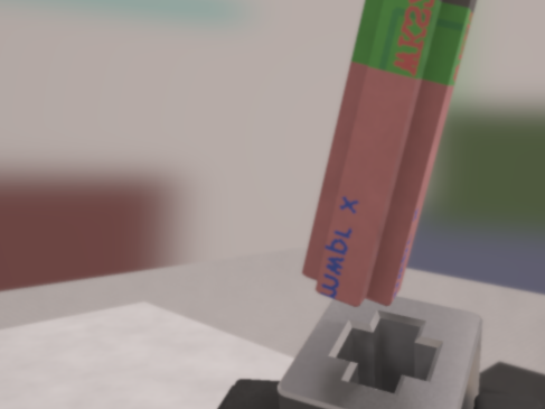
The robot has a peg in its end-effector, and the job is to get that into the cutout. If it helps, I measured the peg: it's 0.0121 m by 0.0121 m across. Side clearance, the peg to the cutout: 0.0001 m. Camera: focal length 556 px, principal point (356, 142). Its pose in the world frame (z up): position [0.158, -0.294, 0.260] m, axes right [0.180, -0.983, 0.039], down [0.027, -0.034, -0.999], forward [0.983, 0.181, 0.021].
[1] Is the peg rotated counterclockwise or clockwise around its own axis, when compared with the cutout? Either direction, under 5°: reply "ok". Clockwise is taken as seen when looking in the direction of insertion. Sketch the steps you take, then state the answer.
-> Across its tip, its midline runs from (312, 271) to (390, 299)
Matched to the cutout, that would run from (313, 270) to (390, 299)
So it's rolled about 2° counterclockwise
Answer: ok
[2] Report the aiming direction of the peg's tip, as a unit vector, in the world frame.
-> [0.15, 0.22, -0.96]
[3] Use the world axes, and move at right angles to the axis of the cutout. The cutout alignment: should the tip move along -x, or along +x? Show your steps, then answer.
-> Move right ≈ 4.4 mm, along [0.17, -0.98, 0.08]
Move farther from the camera ≈ -2.6 mm, along [0.89, 0.19, 0.41]
x: 4.4 × 0.17 + -2.6 × 0.89 = -1.6 mm
Answer: -x
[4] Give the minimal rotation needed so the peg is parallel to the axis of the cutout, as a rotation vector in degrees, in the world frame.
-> [-12, -15, -5]
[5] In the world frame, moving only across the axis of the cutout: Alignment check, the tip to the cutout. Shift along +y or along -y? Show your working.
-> Move right ≈ 4.4 mm, along [0.17, -0.98, 0.08]
Move farther from the camera ≈ -2.6 mm, along [0.89, 0.19, 0.41]
y: 4.4 × -0.98 + -2.6 × 0.19 = -4.8 mm
Answer: -y
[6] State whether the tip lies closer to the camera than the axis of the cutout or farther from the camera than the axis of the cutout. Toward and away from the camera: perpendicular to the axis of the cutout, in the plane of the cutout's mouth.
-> Farther
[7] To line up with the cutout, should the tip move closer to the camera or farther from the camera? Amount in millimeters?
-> 2.6 mm closer
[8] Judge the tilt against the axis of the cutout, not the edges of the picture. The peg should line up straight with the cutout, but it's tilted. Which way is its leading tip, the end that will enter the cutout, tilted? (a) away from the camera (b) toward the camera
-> b
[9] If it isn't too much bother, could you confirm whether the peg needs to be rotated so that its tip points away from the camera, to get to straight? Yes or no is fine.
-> Yes
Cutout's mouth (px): (386, 348)
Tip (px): (350, 284)
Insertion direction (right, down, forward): [0.04, 0.92, 0.39]
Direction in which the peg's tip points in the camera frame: [-0.23, 0.96, 0.17]
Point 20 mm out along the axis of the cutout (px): (383, 218)
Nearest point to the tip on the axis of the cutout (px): (385, 296)
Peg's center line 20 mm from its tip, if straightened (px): (343, 145)
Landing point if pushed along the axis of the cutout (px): (353, 335)
